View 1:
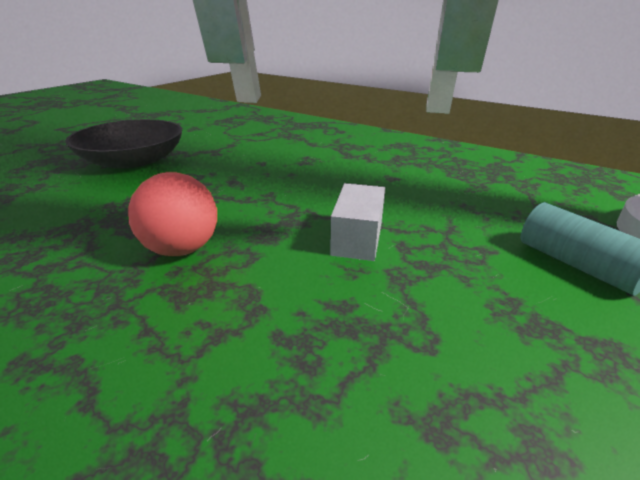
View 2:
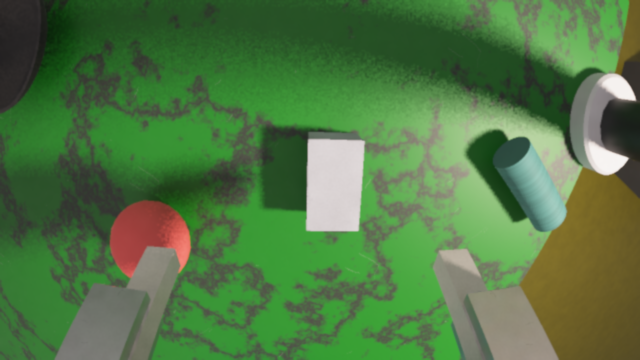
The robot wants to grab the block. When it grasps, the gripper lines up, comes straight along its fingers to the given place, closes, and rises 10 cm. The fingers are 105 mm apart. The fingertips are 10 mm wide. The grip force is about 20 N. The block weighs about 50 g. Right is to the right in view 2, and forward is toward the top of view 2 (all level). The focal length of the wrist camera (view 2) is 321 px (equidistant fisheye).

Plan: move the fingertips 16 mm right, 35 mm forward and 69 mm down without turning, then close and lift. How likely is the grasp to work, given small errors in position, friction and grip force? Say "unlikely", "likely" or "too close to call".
too close to call

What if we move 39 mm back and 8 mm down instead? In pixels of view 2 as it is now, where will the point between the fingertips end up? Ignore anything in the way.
[308, 323]

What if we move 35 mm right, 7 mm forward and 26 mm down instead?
[383, 218]

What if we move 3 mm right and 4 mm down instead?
[313, 256]

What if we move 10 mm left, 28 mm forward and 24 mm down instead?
[282, 175]

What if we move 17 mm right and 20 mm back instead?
[347, 301]

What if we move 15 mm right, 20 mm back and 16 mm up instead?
[348, 326]

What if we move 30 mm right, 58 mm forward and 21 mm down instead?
[379, 107]

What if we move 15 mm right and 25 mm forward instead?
[348, 201]
